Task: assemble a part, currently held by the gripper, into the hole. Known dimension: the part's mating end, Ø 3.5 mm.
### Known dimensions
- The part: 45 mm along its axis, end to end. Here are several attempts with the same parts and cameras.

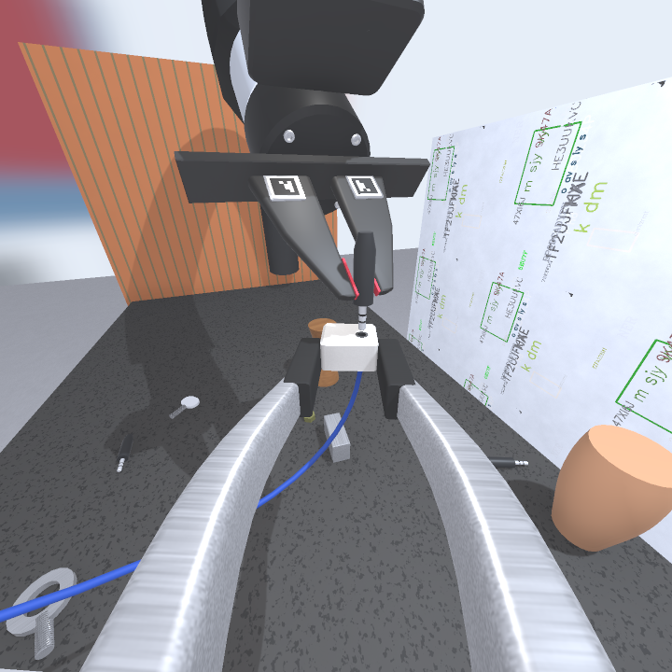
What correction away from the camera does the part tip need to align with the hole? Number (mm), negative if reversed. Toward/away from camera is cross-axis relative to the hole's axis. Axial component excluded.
0

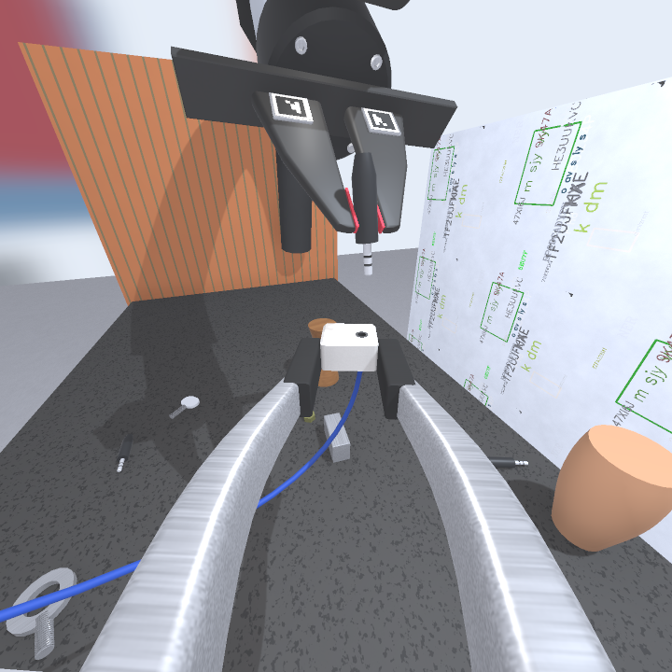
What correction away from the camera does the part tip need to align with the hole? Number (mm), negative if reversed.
-1

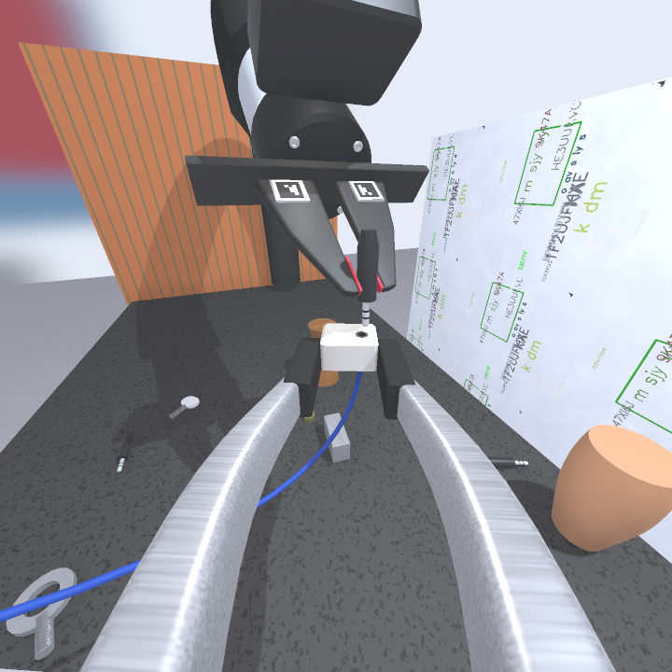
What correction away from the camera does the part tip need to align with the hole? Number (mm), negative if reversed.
-3
